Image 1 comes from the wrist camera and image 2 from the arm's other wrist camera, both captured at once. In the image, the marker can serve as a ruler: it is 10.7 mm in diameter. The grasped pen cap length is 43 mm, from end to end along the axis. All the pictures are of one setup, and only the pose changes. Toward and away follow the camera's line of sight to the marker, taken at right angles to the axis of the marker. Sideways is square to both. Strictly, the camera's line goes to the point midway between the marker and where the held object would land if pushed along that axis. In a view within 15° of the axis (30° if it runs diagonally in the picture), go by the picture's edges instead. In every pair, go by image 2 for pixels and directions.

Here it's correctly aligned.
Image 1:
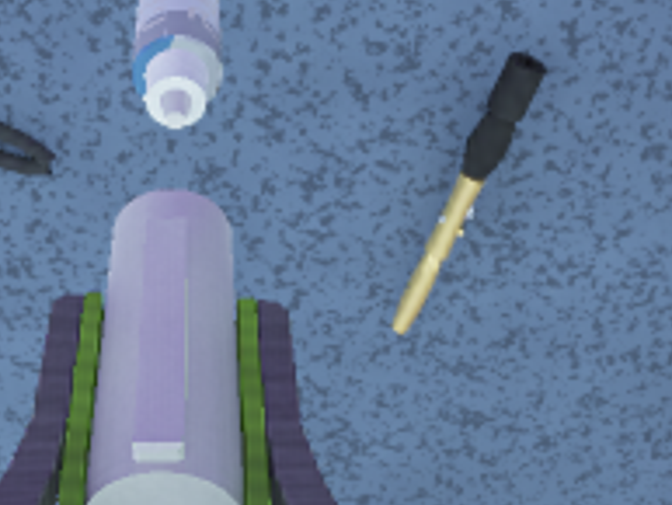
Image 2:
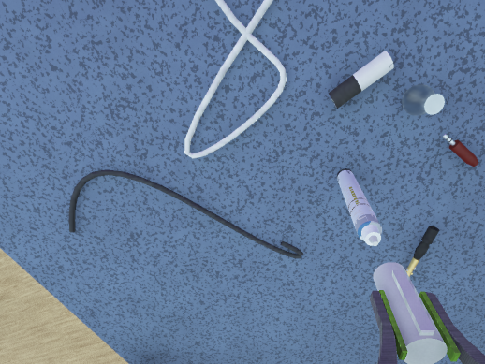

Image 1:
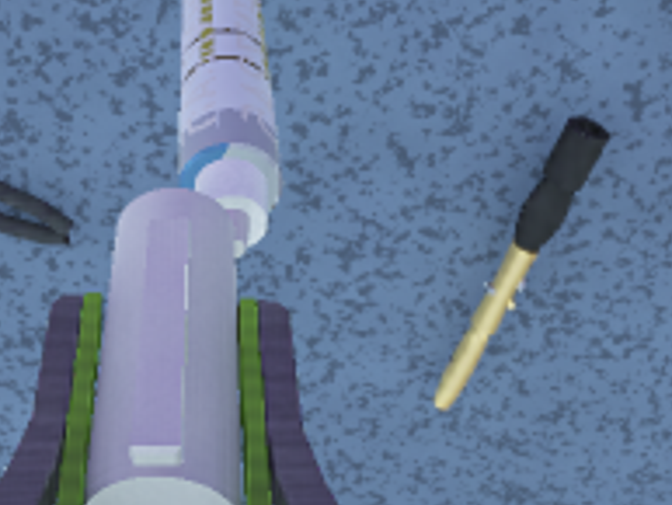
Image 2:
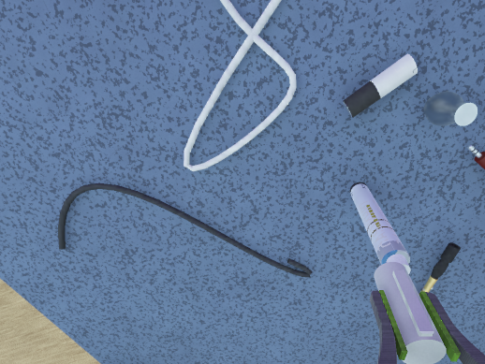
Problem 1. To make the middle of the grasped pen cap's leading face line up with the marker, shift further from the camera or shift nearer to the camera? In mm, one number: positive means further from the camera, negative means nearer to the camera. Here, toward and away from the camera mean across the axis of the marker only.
6.5
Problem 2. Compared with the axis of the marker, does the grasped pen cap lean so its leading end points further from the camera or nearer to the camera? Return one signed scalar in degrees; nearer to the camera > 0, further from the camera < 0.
0.7
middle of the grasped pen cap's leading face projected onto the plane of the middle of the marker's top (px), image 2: (389, 273)
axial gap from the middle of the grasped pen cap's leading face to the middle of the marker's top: 0.4 mm

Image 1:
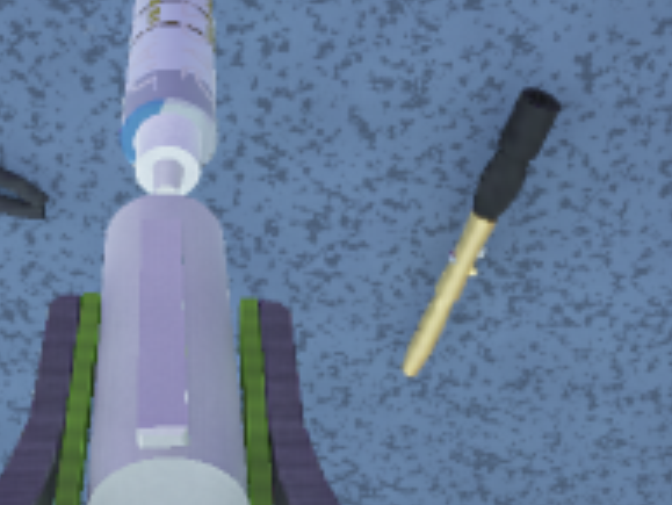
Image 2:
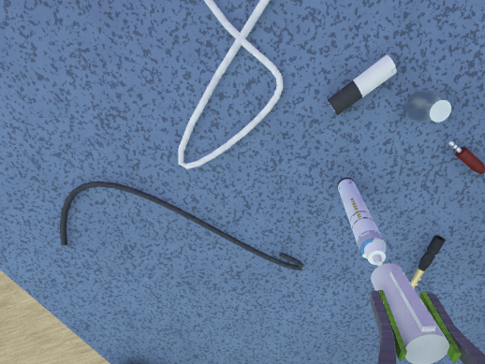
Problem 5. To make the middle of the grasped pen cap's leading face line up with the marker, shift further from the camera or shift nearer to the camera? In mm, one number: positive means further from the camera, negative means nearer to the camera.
1.7
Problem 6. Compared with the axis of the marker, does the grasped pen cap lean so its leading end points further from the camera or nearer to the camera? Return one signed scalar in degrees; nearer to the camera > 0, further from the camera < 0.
-1.8
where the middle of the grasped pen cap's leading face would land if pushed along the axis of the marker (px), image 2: (380, 260)
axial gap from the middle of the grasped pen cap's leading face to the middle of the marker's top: 12.4 mm
